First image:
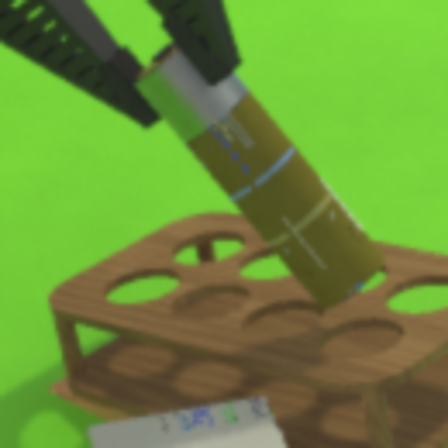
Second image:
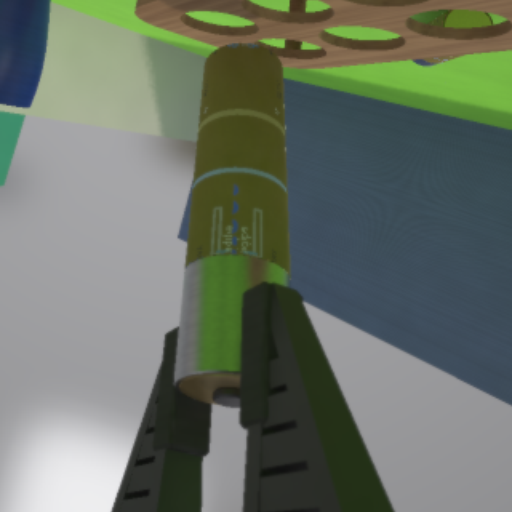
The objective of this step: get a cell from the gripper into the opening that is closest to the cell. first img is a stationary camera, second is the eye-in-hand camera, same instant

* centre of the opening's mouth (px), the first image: (360,337)
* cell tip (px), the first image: (353,283)
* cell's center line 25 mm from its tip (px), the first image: (282,197)
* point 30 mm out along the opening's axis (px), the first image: (339,212)
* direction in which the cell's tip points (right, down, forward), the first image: [0.62, 0.76, 0.20]
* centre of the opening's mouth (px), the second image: (219,24)
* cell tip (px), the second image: (243,68)
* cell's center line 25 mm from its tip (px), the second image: (240,162)
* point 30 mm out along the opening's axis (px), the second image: (199,151)
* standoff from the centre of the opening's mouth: 10.0 mm
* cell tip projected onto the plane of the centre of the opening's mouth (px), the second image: (248,28)
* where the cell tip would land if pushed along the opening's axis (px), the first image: (360,323)

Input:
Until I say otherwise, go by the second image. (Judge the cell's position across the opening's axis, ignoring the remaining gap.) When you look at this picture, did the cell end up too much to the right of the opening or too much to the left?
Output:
right

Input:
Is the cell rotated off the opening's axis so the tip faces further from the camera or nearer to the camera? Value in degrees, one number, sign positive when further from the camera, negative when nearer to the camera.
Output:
+30

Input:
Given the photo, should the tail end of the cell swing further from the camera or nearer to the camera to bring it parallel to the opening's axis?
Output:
further

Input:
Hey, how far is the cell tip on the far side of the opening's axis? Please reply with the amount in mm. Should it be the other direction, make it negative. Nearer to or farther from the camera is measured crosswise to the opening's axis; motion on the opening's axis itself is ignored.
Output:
-0.5

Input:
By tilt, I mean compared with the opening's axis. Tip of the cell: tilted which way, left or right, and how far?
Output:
4° to the left

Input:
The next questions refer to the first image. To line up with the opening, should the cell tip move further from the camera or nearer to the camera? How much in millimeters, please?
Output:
7.1 mm nearer
